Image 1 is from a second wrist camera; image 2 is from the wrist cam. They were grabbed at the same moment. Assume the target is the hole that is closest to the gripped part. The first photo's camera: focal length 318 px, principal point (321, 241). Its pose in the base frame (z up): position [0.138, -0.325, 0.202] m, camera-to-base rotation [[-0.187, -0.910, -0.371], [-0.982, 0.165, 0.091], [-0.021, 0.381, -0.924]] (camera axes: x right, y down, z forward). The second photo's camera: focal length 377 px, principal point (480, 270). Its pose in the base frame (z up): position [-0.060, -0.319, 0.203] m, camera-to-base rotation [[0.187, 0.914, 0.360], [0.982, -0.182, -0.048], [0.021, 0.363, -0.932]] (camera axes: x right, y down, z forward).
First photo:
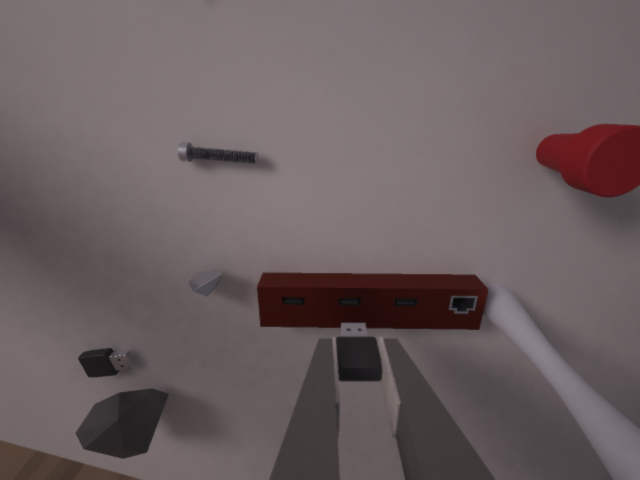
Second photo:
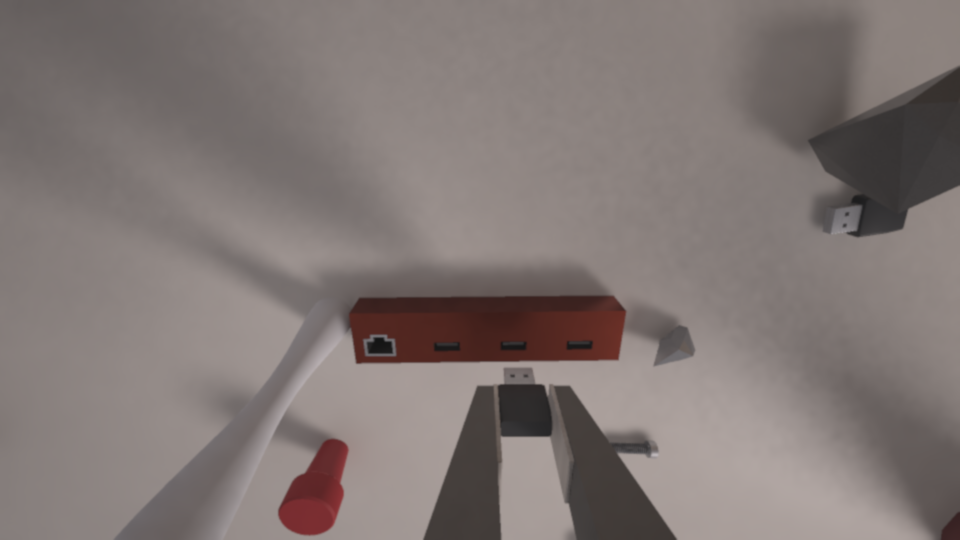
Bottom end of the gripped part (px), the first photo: (352, 326)
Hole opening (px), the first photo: (349, 301)
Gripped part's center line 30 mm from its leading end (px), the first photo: (359, 372)
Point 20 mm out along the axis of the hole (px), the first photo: (352, 324)
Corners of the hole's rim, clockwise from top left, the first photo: (338, 297), (360, 298), (360, 305), (338, 305)
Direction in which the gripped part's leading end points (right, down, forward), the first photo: [0.00, -0.37, 0.93]
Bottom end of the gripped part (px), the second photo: (517, 371)
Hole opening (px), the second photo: (513, 346)
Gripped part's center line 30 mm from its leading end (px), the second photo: (525, 426)
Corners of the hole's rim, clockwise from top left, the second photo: (500, 341), (526, 341), (526, 350), (500, 350)
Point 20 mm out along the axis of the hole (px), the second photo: (518, 372)
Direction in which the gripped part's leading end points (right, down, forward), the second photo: [0.00, -0.37, 0.93]
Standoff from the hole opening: 20.6 mm
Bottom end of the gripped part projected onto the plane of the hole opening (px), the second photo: (512, 344)
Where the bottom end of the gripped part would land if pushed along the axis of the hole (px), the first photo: (350, 302)
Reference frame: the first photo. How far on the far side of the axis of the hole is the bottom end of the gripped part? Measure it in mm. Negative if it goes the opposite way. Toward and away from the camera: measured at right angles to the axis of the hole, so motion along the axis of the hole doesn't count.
0.8
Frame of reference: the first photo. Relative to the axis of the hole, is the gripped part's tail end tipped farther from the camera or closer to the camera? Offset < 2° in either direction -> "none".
none
